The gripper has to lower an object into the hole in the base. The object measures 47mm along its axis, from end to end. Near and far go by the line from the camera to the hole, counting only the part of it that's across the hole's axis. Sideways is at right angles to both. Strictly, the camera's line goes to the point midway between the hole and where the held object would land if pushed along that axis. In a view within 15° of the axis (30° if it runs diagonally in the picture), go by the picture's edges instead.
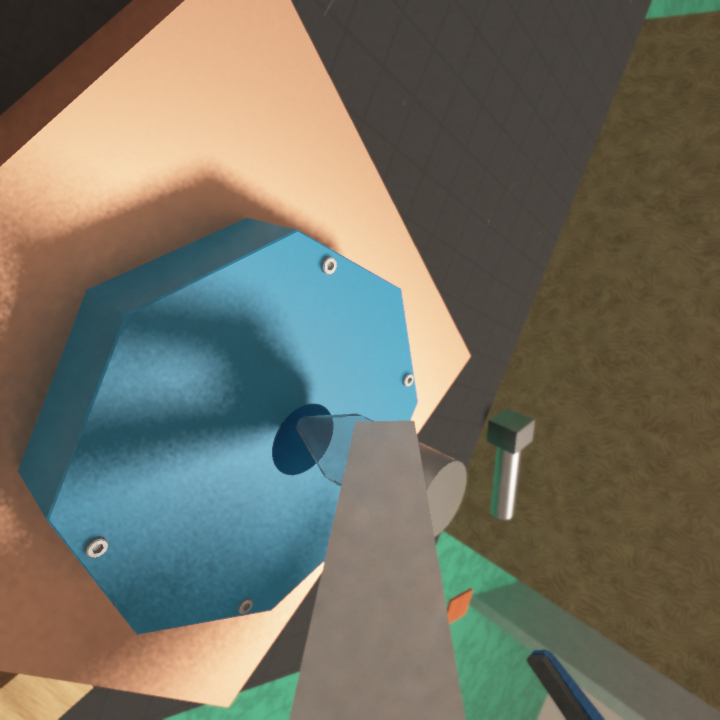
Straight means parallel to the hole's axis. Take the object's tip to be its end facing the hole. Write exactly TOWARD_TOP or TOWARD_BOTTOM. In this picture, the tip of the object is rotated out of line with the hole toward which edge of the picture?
TOWARD_BOTTOM
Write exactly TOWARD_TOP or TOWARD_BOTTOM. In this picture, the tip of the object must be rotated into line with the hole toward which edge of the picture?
TOWARD_TOP
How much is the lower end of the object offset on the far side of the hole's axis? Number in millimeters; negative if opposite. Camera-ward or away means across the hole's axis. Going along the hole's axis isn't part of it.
-4.1
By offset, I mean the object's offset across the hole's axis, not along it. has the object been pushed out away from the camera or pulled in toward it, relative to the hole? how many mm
pulled in toward the camera, 4.1 mm
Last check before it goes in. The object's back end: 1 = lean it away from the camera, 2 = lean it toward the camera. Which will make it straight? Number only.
2
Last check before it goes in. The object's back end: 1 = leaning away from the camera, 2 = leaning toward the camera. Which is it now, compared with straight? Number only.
1
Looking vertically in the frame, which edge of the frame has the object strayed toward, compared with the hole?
The top edge
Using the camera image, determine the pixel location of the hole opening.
[304, 439]
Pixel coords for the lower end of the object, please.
[303, 424]
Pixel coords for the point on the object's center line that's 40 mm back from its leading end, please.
[418, 486]
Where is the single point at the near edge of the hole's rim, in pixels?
[280, 425]
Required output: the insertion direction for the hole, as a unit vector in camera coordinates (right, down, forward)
[-0.69, -0.31, 0.66]
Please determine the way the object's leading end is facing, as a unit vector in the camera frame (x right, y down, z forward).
[-0.73, -0.28, 0.62]
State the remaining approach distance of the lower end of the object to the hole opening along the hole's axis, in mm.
0.3 mm
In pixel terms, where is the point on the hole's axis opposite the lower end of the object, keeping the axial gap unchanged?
[304, 440]
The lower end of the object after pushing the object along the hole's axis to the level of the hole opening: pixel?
[302, 423]
